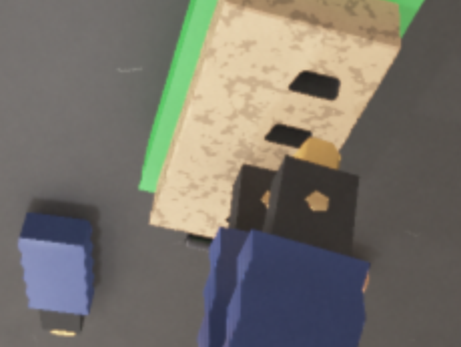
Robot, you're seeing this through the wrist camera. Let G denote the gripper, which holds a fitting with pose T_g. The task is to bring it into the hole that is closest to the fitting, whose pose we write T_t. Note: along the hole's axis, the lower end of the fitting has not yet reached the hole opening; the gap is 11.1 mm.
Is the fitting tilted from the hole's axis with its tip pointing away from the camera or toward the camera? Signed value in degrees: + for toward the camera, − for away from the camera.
-1

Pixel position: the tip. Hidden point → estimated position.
(319, 145)

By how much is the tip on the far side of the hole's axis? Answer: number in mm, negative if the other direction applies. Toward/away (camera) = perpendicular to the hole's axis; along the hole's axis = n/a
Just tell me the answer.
3

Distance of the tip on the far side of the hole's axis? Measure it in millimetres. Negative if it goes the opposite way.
3

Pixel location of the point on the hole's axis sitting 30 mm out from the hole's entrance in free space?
(310, 226)

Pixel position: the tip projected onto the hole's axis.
(314, 133)

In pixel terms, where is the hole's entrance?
(316, 85)

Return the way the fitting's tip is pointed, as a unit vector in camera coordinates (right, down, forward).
[0.15, -0.75, 0.64]

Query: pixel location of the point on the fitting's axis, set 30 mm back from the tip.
(297, 297)

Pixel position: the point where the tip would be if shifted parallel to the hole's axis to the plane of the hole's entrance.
(321, 97)

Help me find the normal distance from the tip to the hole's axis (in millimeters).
3 mm
